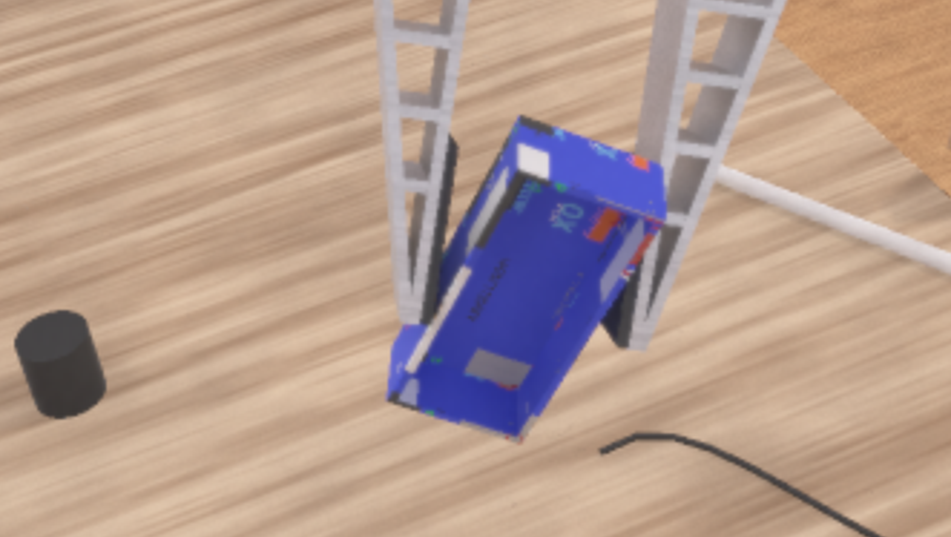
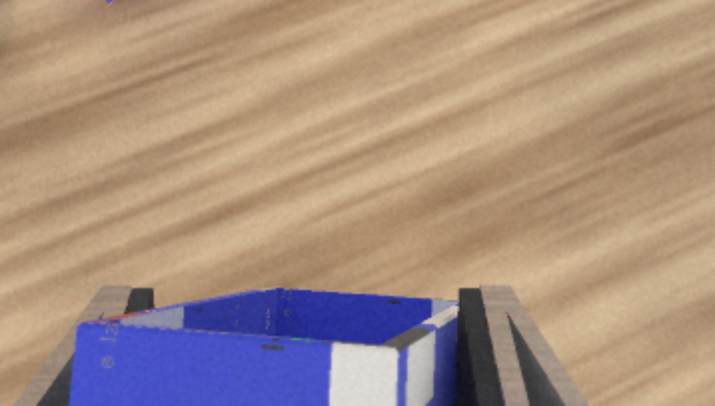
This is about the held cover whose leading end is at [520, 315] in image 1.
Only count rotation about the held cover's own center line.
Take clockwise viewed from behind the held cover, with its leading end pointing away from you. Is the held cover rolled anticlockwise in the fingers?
Yes
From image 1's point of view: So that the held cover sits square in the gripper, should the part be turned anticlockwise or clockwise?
Anticlockwise
